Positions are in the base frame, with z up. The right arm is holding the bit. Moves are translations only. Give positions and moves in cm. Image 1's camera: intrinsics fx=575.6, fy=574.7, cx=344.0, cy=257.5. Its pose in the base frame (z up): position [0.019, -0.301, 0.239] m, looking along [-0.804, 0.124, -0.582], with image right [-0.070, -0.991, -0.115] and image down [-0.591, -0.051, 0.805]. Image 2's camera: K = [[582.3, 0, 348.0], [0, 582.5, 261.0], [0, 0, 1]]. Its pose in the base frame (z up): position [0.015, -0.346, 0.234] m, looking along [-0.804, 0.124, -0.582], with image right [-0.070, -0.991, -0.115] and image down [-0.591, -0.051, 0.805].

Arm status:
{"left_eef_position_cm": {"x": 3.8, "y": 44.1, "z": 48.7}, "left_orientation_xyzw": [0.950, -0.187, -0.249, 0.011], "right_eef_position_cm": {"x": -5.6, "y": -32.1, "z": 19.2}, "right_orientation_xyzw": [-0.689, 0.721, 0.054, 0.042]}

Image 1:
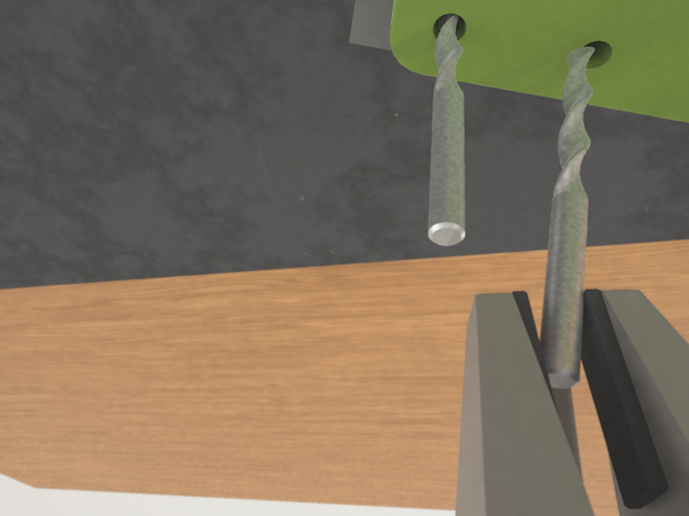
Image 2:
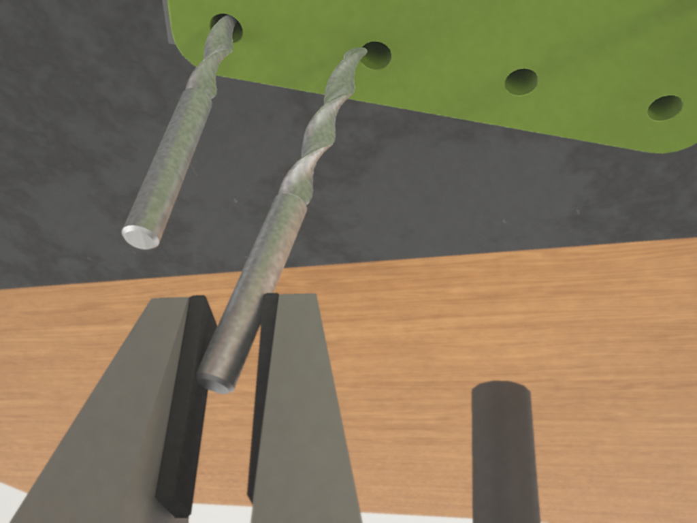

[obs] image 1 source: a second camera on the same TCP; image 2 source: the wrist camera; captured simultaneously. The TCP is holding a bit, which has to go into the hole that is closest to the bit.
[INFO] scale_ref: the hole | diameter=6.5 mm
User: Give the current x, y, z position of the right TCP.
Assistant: {"x": -5.6, "y": -32.1, "z": 19.2}
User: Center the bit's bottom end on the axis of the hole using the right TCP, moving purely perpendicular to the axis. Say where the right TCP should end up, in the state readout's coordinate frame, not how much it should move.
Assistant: {"x": -5.8, "y": -32.5, "z": 19.2}
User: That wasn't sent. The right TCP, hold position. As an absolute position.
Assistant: {"x": -5.6, "y": -32.1, "z": 19.2}
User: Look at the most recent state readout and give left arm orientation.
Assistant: [0.950, -0.187, -0.249, 0.011]
